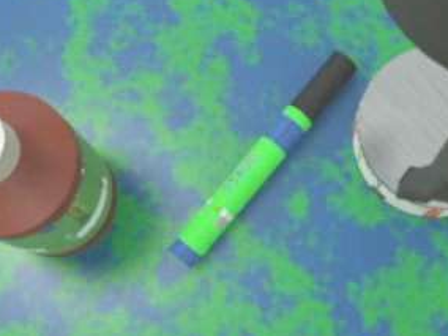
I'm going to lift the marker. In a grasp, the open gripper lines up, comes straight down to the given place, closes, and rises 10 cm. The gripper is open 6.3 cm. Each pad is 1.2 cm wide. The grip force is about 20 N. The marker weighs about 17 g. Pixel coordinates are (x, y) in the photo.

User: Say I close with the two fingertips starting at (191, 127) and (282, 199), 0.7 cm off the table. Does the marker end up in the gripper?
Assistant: Yes.
